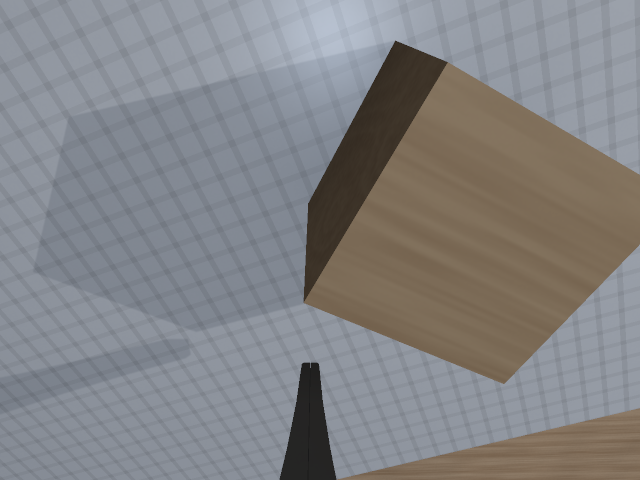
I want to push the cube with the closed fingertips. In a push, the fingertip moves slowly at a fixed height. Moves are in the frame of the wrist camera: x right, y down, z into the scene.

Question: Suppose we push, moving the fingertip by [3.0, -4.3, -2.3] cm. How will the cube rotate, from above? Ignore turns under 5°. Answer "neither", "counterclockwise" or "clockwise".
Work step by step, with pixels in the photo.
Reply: The push goes from [310, 371] to [419, 239].
In the photo, it goes mostly up.
The center of mass is at [446, 202].
The push's line passes through the center of mass.
Pushing up, through the center of mass, slides it with almost no turn.
Answer: neither

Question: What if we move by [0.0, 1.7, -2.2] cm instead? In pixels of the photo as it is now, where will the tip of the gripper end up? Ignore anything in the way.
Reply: [308, 456]

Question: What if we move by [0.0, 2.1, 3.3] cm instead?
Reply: [312, 398]
